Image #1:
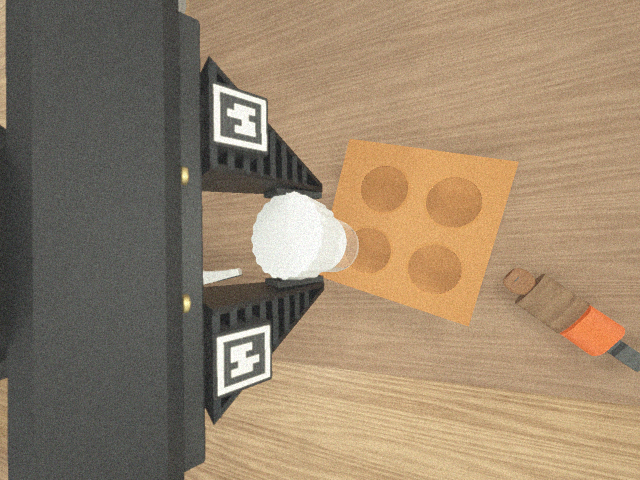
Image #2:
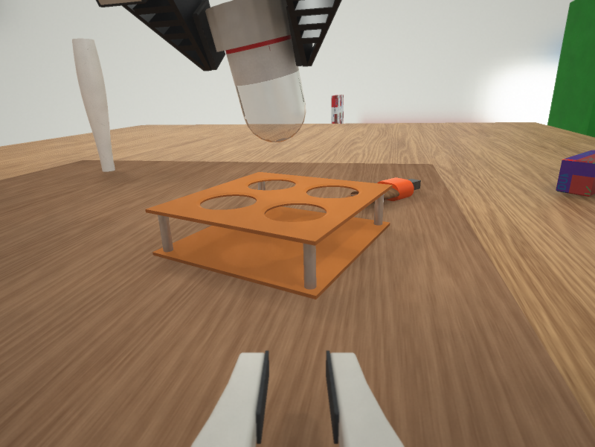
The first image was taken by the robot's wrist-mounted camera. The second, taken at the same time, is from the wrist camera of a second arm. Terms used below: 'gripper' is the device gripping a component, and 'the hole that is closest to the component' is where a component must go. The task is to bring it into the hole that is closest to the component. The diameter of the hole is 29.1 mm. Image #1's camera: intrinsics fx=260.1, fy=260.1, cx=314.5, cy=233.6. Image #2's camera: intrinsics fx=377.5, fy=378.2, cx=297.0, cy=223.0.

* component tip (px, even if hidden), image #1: [343, 248]
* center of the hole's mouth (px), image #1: [367, 250]
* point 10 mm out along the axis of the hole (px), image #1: [364, 251]
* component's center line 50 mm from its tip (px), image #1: [287, 235]
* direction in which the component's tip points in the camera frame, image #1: [0.50, 0.14, 0.85]
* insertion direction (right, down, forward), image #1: [0.34, 0.00, 0.94]
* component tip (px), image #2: [281, 140]
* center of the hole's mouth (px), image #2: [295, 210]
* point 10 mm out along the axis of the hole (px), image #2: [294, 189]
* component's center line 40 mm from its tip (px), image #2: [257, 36]
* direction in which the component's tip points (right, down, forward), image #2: [0.21, 0.87, 0.45]
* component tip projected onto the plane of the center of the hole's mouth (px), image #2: [284, 215]
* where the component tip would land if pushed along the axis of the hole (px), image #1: [355, 245]
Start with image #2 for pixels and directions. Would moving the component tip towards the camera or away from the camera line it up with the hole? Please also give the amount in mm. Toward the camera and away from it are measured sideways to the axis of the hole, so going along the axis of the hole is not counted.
away, 6 mm
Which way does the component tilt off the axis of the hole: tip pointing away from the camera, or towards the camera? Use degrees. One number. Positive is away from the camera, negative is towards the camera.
8
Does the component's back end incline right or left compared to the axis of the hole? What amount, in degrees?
left, 11°
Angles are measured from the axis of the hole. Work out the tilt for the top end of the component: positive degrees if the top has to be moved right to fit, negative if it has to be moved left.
+11°
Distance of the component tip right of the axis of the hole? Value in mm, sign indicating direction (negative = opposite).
-5
